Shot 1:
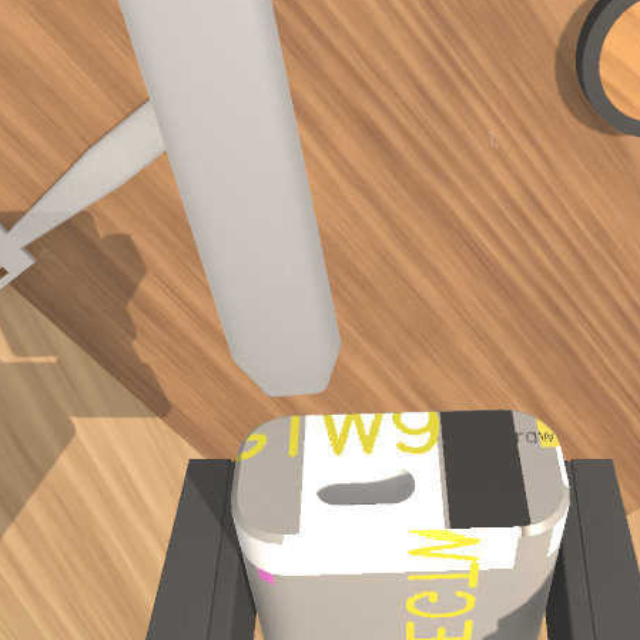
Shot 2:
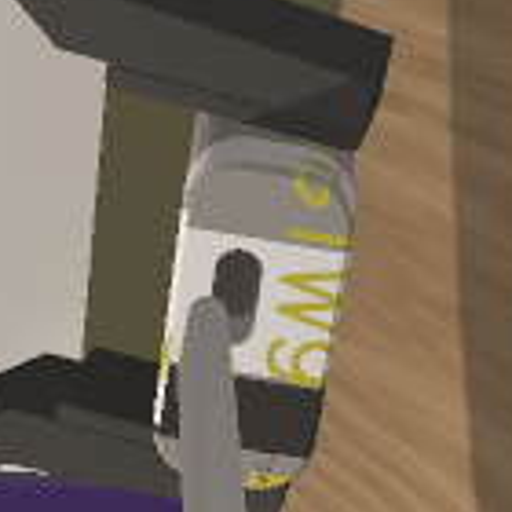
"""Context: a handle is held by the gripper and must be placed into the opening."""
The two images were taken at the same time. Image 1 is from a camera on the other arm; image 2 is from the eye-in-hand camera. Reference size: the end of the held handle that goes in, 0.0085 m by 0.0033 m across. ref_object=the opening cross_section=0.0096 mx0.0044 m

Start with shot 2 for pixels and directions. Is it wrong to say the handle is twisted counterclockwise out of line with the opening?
Yes
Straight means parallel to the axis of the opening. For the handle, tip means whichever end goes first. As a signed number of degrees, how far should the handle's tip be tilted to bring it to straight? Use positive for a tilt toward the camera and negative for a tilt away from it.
+6°
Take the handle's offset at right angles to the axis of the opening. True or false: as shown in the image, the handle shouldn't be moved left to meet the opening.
True
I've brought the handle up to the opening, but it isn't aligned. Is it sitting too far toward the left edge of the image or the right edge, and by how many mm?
The left edge, 2.6 mm
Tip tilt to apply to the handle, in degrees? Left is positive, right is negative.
-4°
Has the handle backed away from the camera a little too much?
No
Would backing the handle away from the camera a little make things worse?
No
